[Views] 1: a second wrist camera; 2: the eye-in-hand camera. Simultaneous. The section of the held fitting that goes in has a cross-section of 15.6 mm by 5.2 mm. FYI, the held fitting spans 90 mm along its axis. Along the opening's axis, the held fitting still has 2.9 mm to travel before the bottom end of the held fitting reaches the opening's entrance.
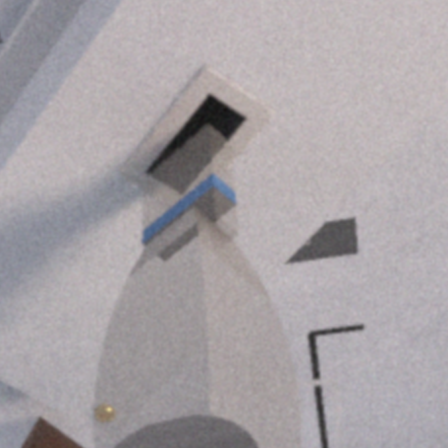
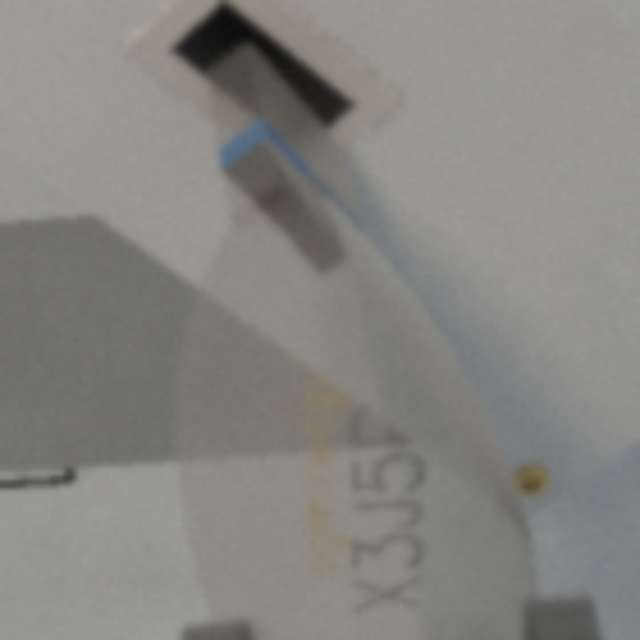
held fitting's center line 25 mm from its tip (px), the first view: x=189, y=254
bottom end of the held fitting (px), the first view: x=186, y=160
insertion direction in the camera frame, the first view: [0.04, -0.69, 0.72]
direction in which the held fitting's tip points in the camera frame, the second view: [-0.10, -0.67, 0.73]
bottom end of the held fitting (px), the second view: x=274, y=106
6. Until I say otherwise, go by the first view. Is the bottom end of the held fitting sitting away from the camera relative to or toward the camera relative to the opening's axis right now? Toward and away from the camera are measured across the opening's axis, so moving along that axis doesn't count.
away
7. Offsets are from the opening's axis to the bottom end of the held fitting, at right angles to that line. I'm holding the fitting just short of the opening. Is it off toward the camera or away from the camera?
It's off away from the camera.
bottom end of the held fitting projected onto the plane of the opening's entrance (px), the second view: x=272, y=91
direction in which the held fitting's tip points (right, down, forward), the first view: [0.02, -0.72, 0.69]
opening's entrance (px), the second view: x=264, y=77
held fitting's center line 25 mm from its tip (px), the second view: x=305, y=255
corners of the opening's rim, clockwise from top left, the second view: x=172, y=49, x=224, y=1, x=353, y=105, x=301, y=150
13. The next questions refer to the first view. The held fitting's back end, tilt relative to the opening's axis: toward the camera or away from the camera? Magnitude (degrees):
away, 3°
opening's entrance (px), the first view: x=195, y=145
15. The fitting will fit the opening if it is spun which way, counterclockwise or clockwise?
counterclockwise
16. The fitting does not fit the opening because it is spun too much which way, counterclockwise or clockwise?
clockwise
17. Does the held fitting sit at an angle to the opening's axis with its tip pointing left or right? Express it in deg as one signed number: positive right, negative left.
-1
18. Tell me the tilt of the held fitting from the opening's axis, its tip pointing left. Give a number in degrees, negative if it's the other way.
1
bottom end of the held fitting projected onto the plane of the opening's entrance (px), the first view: x=185, y=151
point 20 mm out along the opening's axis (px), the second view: x=277, y=192
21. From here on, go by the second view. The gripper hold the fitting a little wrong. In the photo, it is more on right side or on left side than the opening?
Right side
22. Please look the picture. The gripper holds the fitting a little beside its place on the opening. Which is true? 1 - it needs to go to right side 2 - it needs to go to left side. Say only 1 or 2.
2
